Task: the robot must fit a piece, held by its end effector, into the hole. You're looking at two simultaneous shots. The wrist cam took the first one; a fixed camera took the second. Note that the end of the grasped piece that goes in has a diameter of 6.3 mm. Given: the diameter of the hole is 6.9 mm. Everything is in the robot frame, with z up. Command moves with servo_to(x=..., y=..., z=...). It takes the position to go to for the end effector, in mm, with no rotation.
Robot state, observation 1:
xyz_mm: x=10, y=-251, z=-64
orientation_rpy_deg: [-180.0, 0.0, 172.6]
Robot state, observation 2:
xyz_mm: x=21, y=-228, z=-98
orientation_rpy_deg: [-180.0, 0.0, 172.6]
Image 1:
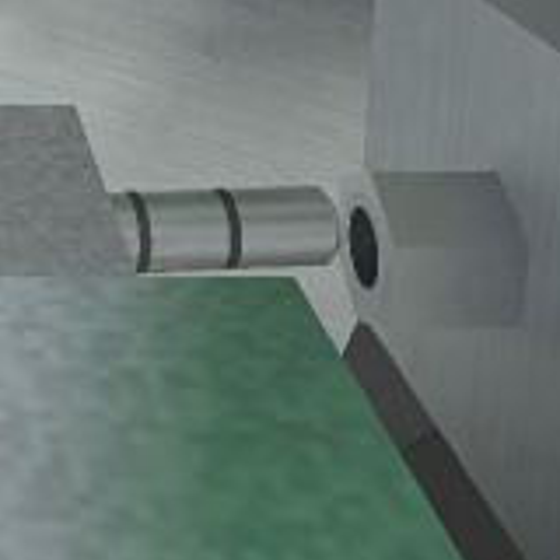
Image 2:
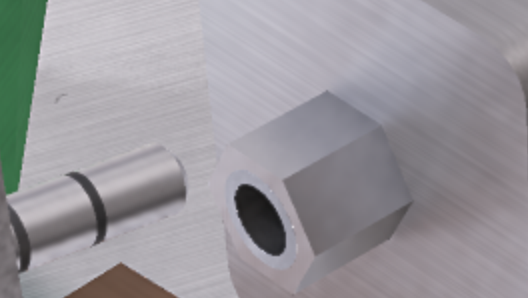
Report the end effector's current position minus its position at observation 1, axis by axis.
x=11, y=23, z=-34
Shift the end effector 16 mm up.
servo_to(x=21, y=-228, z=-82)
